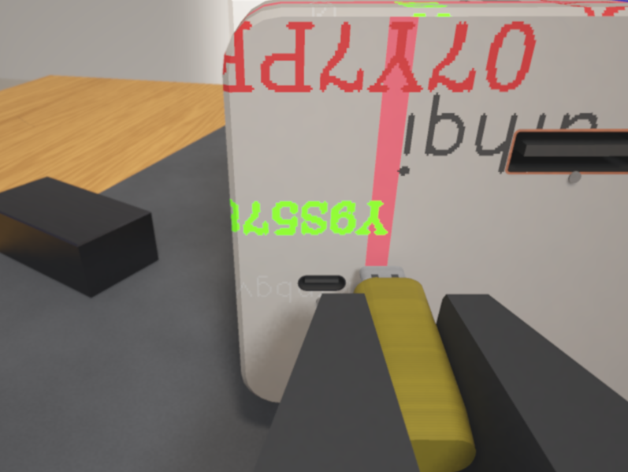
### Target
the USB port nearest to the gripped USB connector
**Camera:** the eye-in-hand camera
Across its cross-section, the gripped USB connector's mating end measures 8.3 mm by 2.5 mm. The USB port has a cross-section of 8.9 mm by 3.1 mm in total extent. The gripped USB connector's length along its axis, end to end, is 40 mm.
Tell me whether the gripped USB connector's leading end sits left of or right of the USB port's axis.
right
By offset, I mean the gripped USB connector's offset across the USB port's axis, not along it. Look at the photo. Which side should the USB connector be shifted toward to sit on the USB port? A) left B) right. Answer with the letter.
A
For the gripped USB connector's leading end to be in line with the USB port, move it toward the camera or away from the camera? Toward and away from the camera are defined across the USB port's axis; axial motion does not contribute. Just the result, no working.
away
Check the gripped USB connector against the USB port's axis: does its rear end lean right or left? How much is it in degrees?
1° left
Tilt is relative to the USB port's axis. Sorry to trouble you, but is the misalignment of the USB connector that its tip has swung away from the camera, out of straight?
No
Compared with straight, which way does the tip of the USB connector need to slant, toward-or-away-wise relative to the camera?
Away from the camera
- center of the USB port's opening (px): (321, 283)
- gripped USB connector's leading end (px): (381, 270)
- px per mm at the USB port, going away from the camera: 4.3
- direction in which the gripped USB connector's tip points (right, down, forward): [-0.01, -0.62, 0.79]
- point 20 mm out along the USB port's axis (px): (329, 349)
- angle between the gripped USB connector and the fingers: 0°
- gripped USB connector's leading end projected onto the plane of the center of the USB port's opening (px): (379, 264)
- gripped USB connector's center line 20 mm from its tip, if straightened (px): (401, 337)
